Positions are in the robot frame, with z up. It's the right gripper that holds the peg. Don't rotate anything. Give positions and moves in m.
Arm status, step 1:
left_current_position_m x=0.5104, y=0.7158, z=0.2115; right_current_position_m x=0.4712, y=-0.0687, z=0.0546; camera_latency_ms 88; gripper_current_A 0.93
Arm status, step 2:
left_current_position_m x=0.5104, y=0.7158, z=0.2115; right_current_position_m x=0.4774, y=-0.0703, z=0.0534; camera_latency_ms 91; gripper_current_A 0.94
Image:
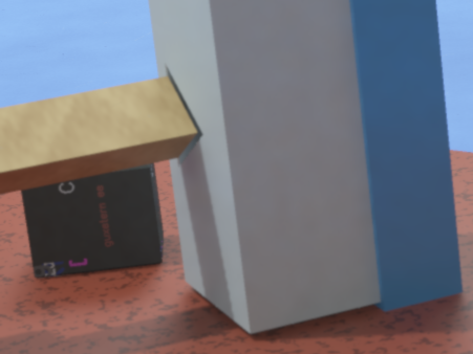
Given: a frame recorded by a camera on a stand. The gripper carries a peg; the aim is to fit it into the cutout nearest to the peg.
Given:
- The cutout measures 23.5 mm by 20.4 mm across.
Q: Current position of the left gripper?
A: x=0.5104, y=0.7158, z=0.2115
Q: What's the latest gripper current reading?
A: 0.94 A
